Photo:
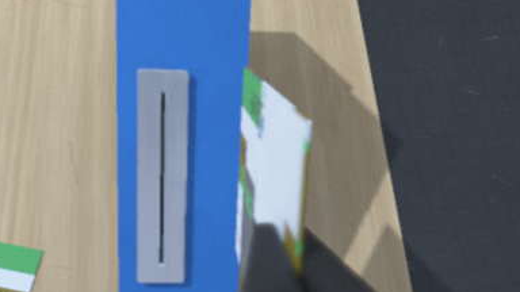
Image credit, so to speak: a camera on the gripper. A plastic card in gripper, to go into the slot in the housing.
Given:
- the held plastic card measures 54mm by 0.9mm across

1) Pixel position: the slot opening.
[162, 182]
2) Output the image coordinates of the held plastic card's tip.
[241, 160]
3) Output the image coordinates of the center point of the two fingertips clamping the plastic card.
[276, 247]
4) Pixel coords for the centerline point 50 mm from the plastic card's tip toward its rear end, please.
[264, 218]
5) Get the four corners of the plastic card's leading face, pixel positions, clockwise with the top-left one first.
[243, 71], [246, 71], [238, 243], [235, 243]
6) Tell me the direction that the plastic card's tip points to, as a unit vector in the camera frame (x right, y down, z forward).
[-0.08, -0.25, 0.96]
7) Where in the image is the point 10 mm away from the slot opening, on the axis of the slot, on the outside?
[160, 191]
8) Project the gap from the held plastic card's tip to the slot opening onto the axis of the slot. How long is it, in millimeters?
9.9 mm
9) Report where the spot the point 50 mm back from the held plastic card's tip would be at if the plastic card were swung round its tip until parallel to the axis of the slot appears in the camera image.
[264, 218]
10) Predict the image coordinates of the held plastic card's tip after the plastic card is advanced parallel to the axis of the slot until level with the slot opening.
[238, 152]
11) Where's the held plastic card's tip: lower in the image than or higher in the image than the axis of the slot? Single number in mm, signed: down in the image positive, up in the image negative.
-8.7
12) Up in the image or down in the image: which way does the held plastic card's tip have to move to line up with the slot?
Down
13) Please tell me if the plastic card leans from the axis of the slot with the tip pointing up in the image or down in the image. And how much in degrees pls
0°
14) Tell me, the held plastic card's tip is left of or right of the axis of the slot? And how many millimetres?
Right, 23.3 mm
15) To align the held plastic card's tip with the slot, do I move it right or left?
Left
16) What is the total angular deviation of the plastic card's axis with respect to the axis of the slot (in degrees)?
0°
